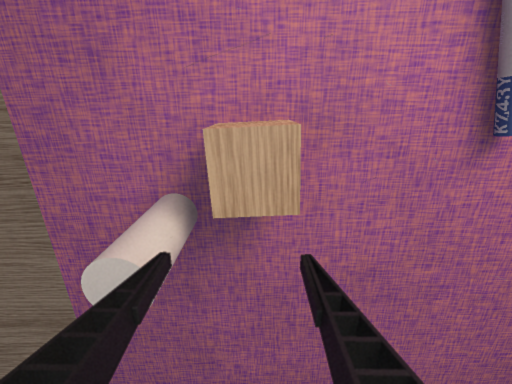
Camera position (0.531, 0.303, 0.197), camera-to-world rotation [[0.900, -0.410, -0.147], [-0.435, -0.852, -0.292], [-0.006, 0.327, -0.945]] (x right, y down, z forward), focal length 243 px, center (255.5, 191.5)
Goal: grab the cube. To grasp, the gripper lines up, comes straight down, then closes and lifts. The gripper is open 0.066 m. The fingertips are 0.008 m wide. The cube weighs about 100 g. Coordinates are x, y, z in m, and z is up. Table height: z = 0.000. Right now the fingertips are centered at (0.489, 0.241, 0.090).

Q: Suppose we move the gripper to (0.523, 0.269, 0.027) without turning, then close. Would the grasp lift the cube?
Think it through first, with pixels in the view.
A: Open fingertips: (221, 157) and (315, 159)
Their height above the table: 0.027 m
Way in: a finger hits the cube at (212, 173).
Answer: No.

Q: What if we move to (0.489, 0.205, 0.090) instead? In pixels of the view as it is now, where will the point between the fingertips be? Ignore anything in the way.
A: (266, 310)

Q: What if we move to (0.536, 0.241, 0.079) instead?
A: (317, 214)

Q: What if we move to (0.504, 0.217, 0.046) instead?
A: (276, 241)

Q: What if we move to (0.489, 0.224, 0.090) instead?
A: (250, 285)
